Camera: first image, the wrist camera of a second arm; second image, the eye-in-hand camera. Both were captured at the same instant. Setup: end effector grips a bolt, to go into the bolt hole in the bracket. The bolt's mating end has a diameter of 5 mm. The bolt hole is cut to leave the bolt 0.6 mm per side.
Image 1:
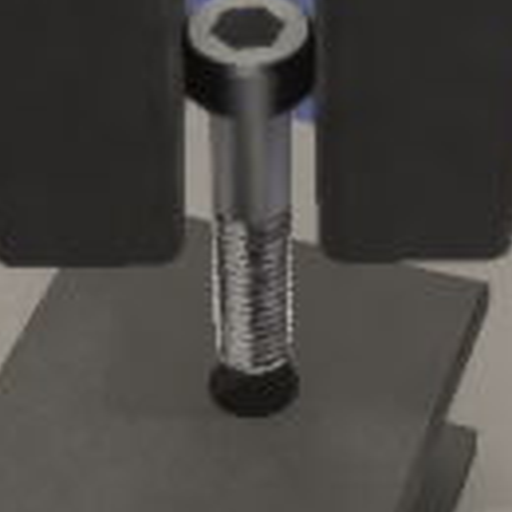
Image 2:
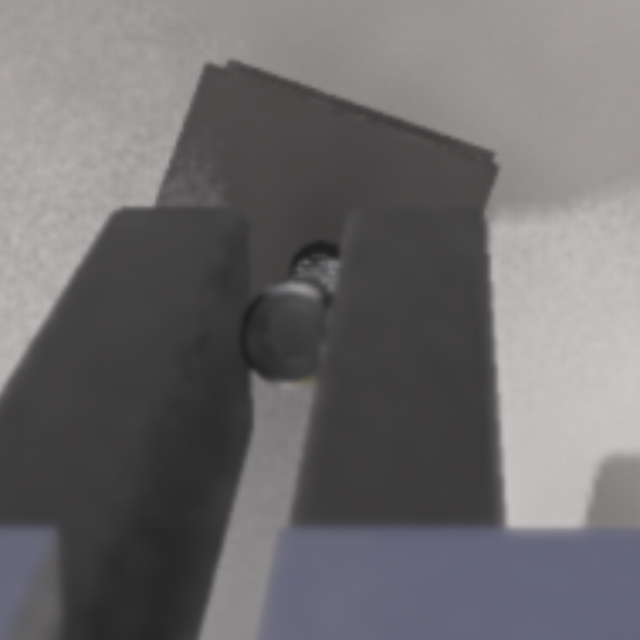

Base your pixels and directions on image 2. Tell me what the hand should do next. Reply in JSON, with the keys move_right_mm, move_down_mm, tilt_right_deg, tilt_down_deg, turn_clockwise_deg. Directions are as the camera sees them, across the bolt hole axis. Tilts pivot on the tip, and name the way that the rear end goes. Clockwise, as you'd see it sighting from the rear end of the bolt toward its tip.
{"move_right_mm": -0.1, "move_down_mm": -0.2, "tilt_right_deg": 0, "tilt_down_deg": 0, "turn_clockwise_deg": 0}
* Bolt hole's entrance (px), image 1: (253, 384)
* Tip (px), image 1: (254, 348)
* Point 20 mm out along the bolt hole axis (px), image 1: (247, 153)
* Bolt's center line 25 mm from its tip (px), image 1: (248, 38)
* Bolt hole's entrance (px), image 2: (321, 274)
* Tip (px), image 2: (319, 281)
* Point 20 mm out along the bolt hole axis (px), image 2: (300, 312)
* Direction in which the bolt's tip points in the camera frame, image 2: [0.00, 0.05, 1.00]
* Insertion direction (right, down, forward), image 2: [0.00, 0.05, 1.00]
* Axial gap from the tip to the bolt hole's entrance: 3.6 mm
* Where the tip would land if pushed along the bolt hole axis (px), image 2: (322, 275)
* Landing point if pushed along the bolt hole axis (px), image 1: (255, 386)
